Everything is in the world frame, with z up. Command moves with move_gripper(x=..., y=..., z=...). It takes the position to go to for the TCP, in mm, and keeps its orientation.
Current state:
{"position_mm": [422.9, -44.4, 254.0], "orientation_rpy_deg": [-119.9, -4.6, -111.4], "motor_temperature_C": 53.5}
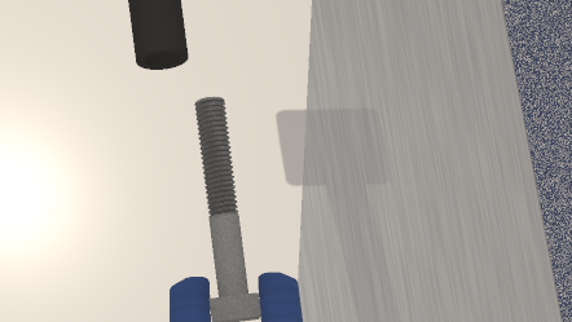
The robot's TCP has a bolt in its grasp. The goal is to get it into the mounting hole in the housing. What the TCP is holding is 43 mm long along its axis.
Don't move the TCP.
move_gripper(x=422.9, y=-44.4, z=254.0)
